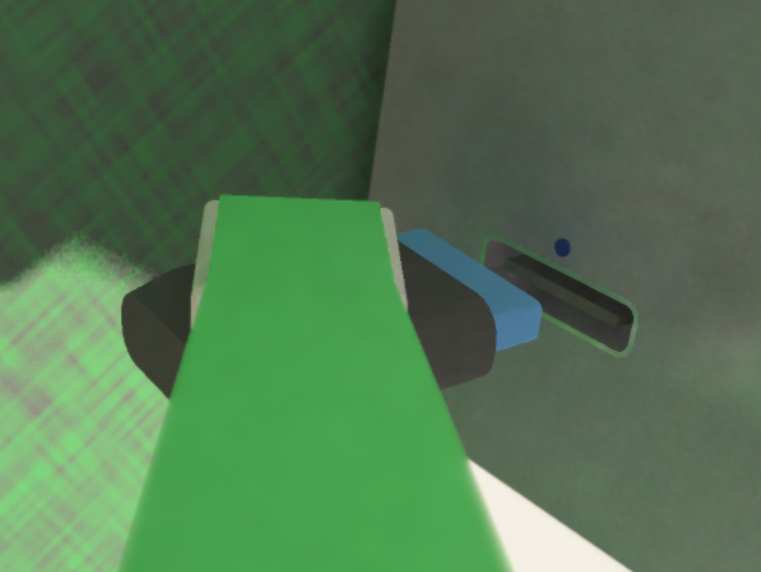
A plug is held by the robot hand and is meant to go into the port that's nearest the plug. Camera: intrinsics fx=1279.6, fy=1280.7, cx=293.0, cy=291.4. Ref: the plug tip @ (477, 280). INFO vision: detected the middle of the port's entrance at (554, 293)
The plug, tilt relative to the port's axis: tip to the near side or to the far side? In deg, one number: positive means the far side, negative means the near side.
-7

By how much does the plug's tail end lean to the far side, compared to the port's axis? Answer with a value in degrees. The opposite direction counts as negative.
7

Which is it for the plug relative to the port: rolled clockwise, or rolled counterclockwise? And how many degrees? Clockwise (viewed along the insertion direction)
clockwise, 1°

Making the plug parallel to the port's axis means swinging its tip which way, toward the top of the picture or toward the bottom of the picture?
down

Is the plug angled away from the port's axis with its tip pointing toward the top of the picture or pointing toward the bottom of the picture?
up

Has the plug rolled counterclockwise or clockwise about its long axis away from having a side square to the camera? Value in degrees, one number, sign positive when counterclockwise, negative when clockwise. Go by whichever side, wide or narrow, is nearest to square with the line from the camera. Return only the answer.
-35

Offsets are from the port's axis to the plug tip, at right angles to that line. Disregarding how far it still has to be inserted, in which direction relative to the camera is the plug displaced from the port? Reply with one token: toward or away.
away

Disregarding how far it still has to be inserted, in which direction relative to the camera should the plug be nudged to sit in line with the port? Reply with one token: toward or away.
toward

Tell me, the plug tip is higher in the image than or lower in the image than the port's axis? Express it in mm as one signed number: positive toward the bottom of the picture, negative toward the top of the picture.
-3.3

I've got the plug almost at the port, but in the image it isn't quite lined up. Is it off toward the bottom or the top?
top
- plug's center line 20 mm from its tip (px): (325, 323)
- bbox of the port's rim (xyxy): [484, 241, 632, 348]
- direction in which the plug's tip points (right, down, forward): [0.84, -0.22, 0.49]
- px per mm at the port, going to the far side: 6.7
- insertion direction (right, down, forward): [0.79, -0.17, 0.59]
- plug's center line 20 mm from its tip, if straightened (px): (335, 313)
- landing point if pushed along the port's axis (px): (526, 269)
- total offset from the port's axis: 4.6 mm
